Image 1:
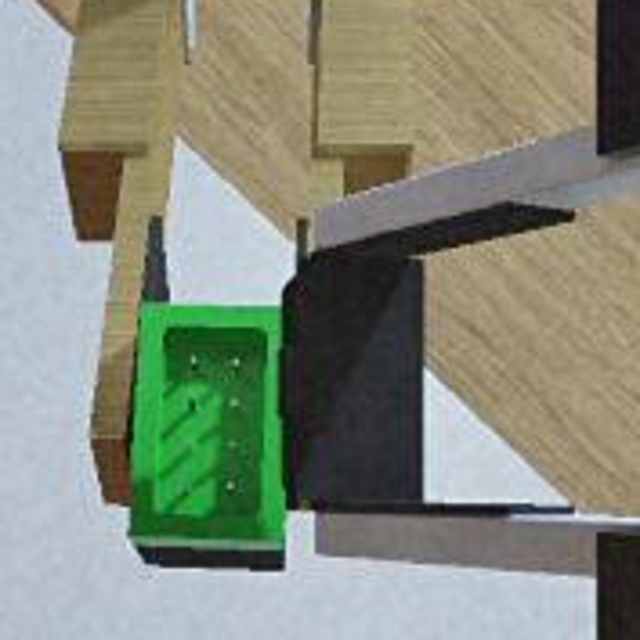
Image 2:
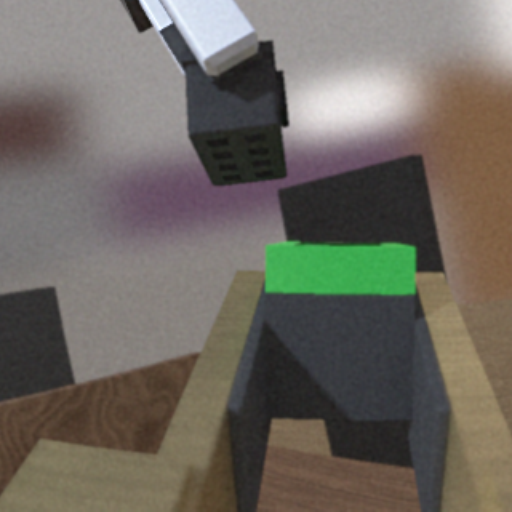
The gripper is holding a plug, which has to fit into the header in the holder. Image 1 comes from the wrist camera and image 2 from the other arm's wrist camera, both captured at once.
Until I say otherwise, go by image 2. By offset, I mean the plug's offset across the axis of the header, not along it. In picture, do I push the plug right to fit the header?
Yes

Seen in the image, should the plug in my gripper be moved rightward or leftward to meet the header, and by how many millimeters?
Rightward, 16.9 mm

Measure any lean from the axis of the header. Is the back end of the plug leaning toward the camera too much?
No

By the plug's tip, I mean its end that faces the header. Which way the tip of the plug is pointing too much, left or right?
It points too much to the right.
